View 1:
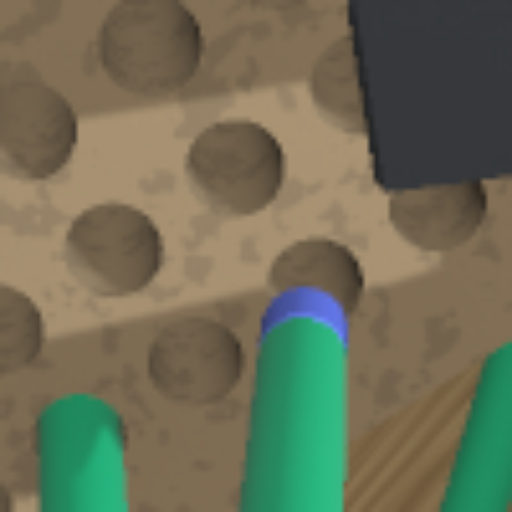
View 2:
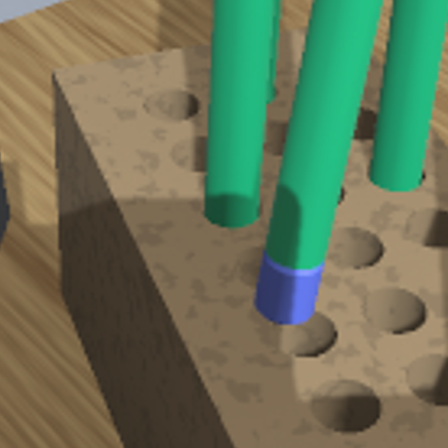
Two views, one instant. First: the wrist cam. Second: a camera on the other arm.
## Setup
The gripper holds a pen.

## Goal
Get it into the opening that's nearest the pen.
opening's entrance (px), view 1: [314, 284]
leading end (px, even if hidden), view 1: [304, 326]
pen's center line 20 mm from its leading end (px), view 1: [299, 396]
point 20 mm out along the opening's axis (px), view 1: [337, 367]
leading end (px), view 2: [282, 310]
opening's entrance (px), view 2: [303, 332]
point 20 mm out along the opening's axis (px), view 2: [315, 222]
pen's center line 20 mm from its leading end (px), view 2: [308, 190]
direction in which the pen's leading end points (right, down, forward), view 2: [-0.17, 0.84, 0.51]
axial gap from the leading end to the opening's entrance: 2.3 mm
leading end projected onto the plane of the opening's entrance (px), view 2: [281, 322]
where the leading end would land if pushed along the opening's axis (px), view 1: [302, 317]
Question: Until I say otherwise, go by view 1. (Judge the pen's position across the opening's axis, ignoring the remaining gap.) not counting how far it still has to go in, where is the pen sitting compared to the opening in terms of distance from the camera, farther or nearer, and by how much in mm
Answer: farther, 2.9 mm
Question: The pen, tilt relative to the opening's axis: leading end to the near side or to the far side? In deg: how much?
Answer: 6° to the far side
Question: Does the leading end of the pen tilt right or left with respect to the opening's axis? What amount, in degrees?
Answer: 6° right
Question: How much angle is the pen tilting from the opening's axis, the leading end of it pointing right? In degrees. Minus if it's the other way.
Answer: 6
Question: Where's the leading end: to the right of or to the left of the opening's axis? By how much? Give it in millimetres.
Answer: 2.0 mm left
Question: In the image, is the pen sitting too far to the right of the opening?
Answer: No
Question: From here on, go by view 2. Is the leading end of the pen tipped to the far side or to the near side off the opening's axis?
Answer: near side
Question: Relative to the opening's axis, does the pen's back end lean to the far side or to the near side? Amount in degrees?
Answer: 6° to the far side
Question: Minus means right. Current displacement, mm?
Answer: 3.2 mm
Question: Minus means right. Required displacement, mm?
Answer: -3.2 mm
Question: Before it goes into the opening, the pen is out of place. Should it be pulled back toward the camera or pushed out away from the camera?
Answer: Pulled back
